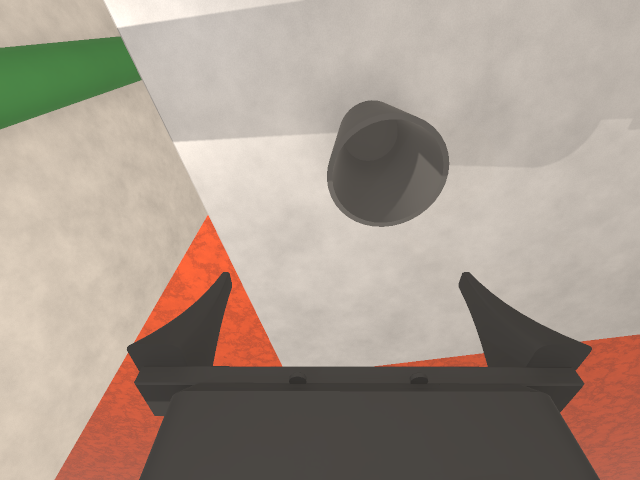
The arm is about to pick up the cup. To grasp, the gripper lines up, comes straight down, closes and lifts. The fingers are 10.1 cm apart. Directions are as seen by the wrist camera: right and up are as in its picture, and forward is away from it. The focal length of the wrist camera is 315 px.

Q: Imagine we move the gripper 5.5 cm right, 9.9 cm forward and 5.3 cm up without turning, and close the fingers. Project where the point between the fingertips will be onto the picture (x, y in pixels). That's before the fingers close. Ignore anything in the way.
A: [407, 192]

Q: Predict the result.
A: A finger hits the cup on the way in.
